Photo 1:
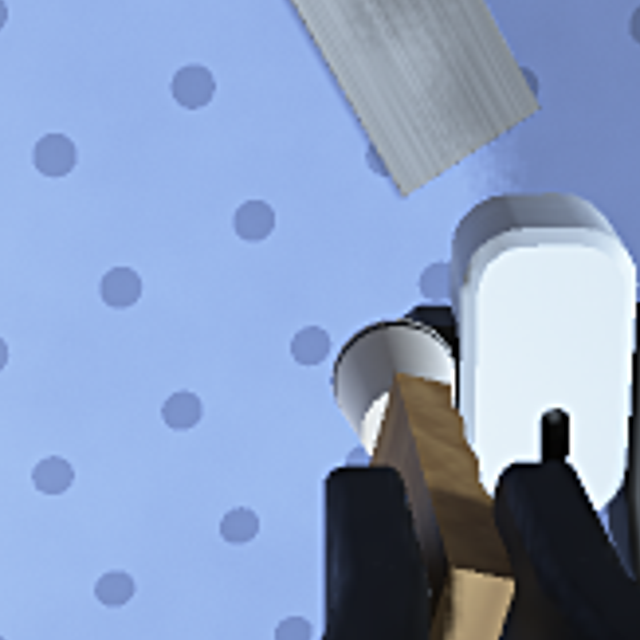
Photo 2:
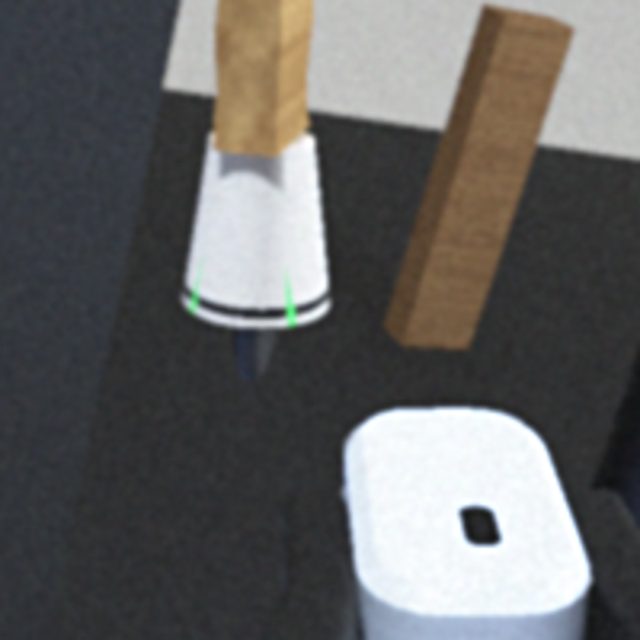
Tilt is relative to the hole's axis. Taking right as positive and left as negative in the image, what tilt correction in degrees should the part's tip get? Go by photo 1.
3°
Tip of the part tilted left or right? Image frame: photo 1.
Left
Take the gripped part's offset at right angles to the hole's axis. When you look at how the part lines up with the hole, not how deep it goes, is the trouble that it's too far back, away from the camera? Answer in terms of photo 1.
No
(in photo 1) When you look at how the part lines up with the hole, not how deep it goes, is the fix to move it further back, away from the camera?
Yes
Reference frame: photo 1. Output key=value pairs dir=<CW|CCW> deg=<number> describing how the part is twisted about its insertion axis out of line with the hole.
dir=CW deg=14
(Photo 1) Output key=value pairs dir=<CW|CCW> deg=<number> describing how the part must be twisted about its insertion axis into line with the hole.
dir=CCW deg=14
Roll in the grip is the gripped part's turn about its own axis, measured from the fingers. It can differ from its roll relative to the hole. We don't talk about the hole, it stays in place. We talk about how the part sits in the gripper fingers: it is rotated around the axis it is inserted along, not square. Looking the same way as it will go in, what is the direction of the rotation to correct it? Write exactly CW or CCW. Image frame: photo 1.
CCW
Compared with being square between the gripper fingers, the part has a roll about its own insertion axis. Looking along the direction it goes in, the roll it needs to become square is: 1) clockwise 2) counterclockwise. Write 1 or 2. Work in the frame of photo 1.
2
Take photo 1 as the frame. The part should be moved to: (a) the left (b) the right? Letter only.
b
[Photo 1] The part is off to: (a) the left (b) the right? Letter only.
a
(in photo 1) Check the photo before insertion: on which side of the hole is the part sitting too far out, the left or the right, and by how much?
The left, 13.9 mm
